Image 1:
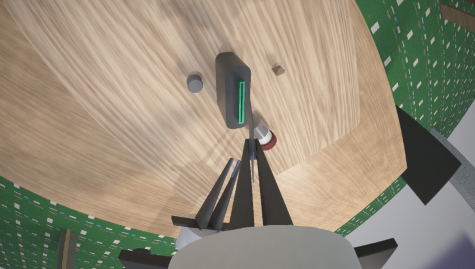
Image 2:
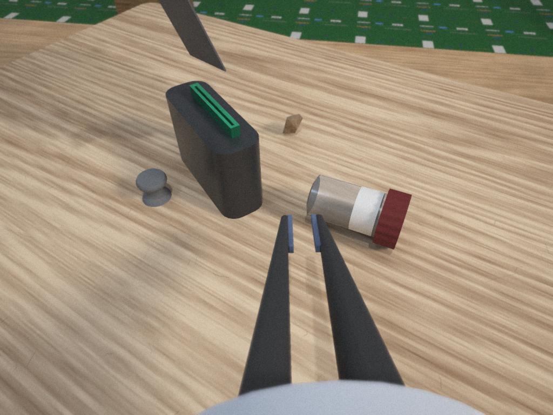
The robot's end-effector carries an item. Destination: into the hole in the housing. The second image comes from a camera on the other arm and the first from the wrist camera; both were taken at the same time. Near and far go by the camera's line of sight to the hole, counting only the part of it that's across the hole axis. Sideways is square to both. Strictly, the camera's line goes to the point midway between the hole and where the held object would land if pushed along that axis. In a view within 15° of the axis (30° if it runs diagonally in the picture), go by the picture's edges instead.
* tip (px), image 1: (249, 115)
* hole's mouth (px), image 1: (241, 103)
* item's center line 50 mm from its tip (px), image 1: (251, 135)
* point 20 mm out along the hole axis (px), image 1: (247, 112)
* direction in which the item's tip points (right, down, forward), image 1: [0.01, -0.43, 0.90]
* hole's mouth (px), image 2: (212, 103)
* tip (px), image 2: (206, 62)
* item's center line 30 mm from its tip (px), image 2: (179, 12)
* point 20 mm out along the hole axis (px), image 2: (208, 74)
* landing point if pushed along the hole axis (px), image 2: (213, 103)
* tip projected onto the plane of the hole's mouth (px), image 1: (241, 103)
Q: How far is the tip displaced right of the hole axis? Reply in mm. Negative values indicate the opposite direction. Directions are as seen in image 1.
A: 0.1
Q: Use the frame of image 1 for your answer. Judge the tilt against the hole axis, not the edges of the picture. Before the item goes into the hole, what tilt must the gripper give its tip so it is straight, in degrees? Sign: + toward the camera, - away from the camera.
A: +20°
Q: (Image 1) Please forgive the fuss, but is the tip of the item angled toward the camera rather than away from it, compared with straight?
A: No
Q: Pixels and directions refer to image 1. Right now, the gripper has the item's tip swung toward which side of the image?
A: Right
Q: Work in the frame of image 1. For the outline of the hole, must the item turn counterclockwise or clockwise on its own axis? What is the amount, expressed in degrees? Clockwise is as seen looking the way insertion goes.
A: clockwise, 1°
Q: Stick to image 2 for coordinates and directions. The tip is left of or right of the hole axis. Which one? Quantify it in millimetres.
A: right, 0.2 mm
